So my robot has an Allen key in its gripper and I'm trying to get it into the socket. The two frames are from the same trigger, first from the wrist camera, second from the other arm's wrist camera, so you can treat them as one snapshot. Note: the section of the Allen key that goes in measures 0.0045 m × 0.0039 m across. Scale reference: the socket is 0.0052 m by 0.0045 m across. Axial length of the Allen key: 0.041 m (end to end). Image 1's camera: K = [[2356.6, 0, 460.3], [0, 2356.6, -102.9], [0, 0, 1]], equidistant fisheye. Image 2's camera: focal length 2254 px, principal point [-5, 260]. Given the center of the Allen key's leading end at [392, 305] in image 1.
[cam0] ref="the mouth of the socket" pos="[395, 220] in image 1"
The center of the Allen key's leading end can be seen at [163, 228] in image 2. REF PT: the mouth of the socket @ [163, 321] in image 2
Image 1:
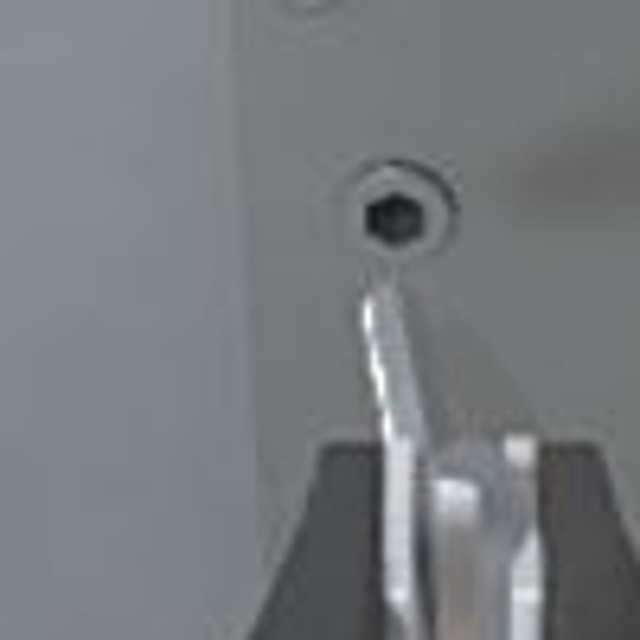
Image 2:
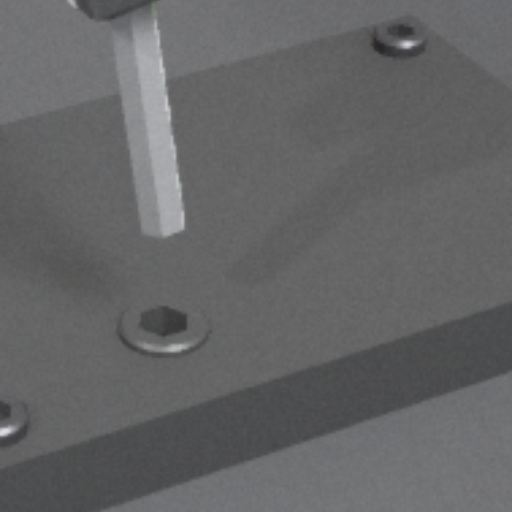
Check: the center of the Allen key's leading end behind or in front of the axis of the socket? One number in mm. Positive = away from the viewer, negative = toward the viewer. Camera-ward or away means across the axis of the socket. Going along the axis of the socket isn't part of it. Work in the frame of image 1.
0
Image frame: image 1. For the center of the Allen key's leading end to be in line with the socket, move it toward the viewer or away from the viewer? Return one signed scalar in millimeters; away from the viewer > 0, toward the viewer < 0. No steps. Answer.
0
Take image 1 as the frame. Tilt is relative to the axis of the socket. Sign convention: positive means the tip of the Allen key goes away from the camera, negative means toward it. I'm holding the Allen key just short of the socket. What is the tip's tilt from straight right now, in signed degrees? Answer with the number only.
5.8
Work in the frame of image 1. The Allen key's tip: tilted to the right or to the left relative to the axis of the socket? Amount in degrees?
Left, 7.6°
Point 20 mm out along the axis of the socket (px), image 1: [388, 390]
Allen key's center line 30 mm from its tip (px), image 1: [450, 566]
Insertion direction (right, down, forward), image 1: [0.00, -0.44, 0.90]
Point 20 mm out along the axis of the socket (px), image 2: [168, 144]
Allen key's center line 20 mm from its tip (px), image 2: [135, 34]
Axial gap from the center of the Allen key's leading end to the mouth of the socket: 11 mm
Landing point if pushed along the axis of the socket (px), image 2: [161, 321]
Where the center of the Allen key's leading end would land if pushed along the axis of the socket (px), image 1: [396, 217]
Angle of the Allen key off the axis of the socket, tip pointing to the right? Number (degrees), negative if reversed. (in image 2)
8.6
